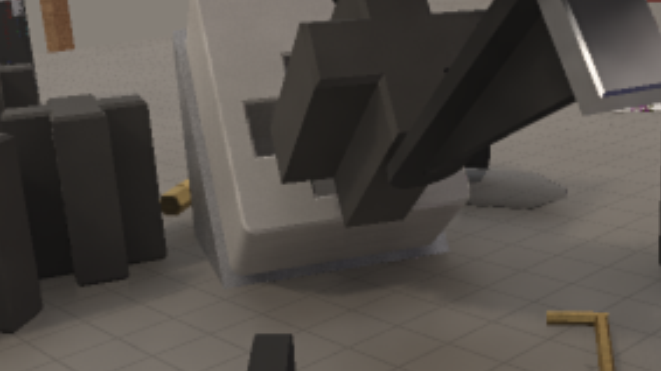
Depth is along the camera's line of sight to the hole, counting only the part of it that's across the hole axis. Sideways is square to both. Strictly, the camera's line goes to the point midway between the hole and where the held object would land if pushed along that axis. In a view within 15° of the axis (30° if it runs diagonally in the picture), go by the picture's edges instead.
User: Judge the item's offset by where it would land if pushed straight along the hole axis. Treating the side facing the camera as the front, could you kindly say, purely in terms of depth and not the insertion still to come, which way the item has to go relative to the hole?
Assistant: Toward the back

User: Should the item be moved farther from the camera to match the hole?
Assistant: Yes

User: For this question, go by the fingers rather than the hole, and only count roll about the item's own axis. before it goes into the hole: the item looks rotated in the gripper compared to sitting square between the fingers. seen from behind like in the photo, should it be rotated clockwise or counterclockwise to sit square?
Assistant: counterclockwise

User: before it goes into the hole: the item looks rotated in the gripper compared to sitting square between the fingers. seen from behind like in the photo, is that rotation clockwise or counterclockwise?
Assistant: clockwise

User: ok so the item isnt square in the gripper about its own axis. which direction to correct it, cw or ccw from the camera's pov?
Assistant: ccw

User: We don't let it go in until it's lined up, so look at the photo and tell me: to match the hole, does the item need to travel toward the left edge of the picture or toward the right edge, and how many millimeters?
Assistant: Toward the left edge, 9.2 mm

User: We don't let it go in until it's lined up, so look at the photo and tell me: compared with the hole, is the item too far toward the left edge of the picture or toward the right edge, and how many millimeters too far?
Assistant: Toward the right edge, 9.2 mm

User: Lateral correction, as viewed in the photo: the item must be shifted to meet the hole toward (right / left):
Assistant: Left
